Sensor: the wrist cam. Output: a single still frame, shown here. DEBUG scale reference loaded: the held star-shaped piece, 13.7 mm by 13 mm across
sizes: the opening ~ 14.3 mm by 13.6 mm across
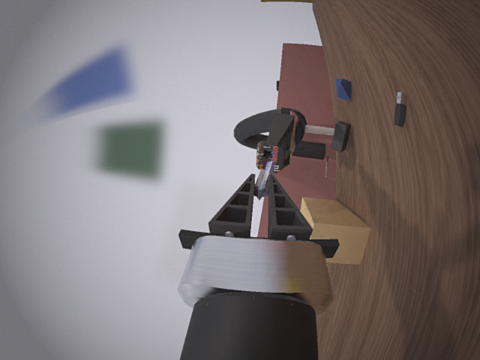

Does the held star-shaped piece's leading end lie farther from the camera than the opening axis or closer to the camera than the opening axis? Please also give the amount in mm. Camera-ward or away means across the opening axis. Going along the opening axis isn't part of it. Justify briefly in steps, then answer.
Tip at (268, 165), opening at (267, 154)
Gap along the axis ≈ 23.9 mm
Pushed straight in, it lands at (268, 156)
Its miss has a component of 1.4 px farther from the camera
Scale that way ≈ 0.78 px/mm
Offset = 1.4 / 0.78 = 1.8 mm
So: farther, 1.8 mm
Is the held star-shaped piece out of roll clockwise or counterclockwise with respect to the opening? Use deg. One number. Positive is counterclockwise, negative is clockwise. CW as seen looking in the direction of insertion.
5
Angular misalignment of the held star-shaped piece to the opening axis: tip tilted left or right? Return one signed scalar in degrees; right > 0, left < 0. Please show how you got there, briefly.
Tip at (268, 165)
50 mm back along its center line: (259, 192)
If it were straight, that would be at (269, 193)
The difference has a component of 9.9 px left
At about 1.21 px/mm, that's 9.9 / 1.21 = 8.2 mm
Its rear end leans asin(8.2 / 50) = 9° that way, so its tip points right
So: 9
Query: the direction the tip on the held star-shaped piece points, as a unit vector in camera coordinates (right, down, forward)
[0.28, -0.51, 0.81]
